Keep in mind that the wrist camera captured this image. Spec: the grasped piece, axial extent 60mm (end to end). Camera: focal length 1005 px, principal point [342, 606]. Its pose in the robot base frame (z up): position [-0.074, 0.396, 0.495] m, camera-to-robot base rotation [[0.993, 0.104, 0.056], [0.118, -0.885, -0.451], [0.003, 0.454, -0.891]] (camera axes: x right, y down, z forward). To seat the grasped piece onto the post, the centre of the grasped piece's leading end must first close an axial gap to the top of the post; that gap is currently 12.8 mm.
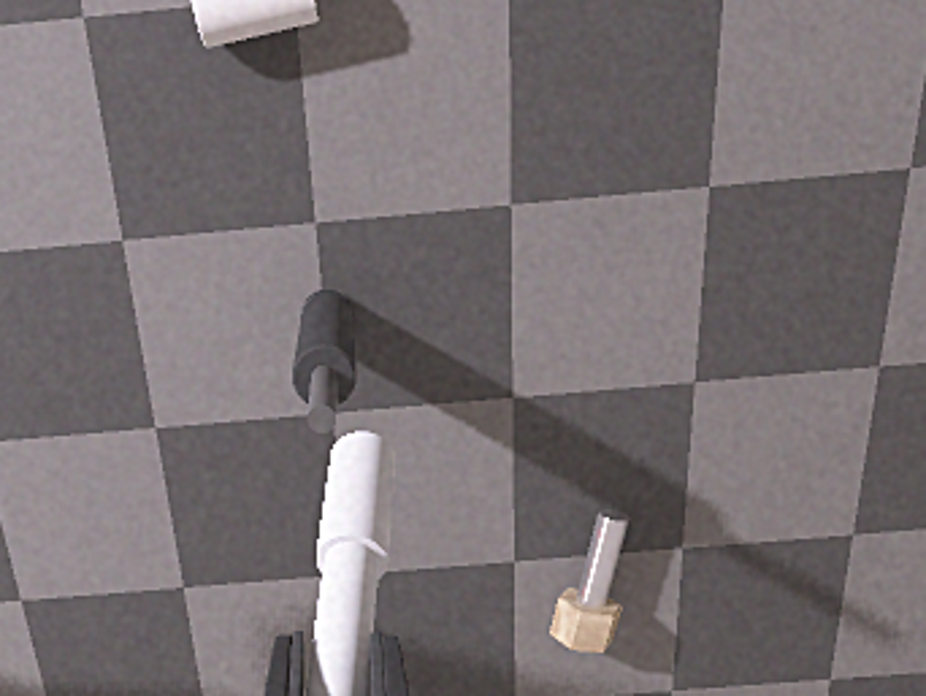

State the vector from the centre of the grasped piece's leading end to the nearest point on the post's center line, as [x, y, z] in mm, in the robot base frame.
[-7.3, 1.7, 0.0]
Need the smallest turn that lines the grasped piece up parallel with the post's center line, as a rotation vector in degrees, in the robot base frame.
[-21, 3, 0]
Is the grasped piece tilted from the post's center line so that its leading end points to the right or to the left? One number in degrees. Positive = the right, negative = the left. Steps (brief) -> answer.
Leading end at [363, 457]
30 mm back along its center line: [348, 588]
If it were straight, that would be at [368, 527]
The difference has a component of 19.4 px to the left
At about 7.12 px/mm, that's 19.4 / 7.12 = 2.7 mm
Its back end leans asin(2.7 / 30) = 5° that way, so its leading end points to the right
=> +5
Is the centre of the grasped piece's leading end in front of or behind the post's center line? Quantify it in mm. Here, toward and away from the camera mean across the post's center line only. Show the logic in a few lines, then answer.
Leading end at [363, 457], post at [321, 419]
Gap along the axis ≈ 12.8 mm
Pushed straight on, it lands at [362, 433]
Its miss has a component of 14.4 px away from the viewer
Scale that way ≈ 5.57 px/mm
Offset = 14.4 / 5.57 = 2.6 mm
=> 2.6 mm behind
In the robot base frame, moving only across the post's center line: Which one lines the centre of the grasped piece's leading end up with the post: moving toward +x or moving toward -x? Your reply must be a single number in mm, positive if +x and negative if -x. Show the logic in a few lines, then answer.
Move to the right ≈ -7.0 mm, along [0.99, 0.13, 0.00]
Move away from the viewer ≈ -2.6 mm, along [0.13, -0.99, 0.00]
x: -7.0 × 0.99 + -2.6 × 0.13 = -7.3 mm
=> -7.3
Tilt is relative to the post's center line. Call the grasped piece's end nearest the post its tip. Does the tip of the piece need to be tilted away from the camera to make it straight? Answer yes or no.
yes
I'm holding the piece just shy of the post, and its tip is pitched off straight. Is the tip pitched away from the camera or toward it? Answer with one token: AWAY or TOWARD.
TOWARD
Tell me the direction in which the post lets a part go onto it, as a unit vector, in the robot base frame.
[0.00, 0.00, -1.00]
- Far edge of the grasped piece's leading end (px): [364, 481]
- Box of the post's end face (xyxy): [307, 405, 336, 433]
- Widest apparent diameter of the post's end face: 29 px
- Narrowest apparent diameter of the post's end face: 28 px
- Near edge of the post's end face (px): [321, 405]
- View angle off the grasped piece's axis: 39°
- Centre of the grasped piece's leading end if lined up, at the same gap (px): [320, 442]
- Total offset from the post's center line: 7.5 mm
